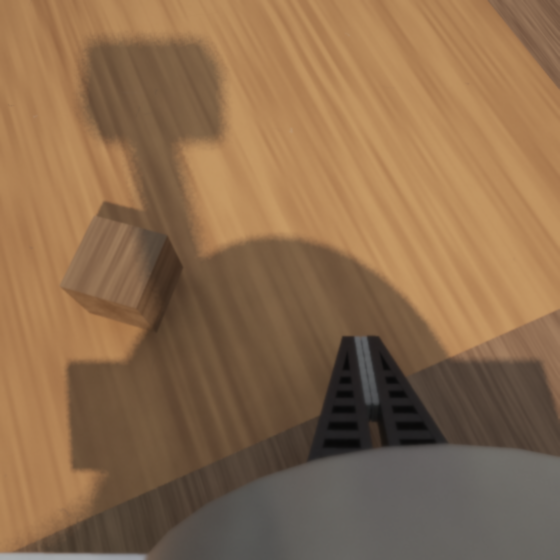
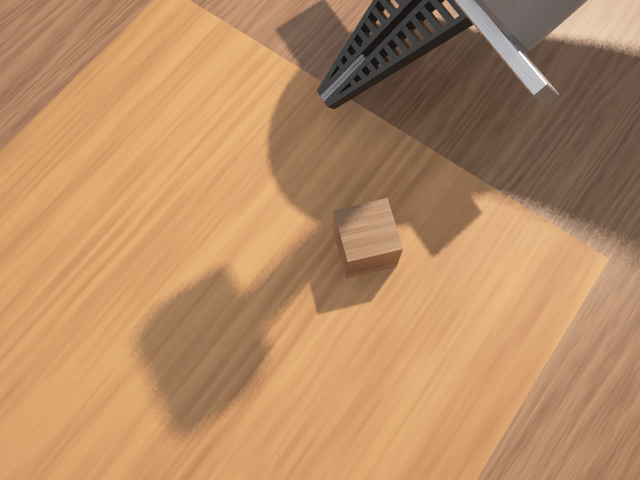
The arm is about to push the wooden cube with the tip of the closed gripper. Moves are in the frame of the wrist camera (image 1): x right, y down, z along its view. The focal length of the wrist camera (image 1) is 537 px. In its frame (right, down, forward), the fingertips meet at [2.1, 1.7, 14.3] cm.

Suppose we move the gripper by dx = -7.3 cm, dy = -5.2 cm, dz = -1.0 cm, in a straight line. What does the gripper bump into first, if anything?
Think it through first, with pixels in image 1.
Path of the gripper's tip: [359, 344] to [71, 138]
Height above the table: 0.9 cm to 4.0 cm
Nothing is in the way.
Answer: Nothing

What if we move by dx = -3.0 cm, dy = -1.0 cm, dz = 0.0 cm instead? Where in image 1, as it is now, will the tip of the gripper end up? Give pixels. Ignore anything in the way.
[246, 307]

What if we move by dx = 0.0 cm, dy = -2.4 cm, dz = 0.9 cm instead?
[355, 255]

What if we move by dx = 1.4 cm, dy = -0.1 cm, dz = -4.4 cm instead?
[471, 368]
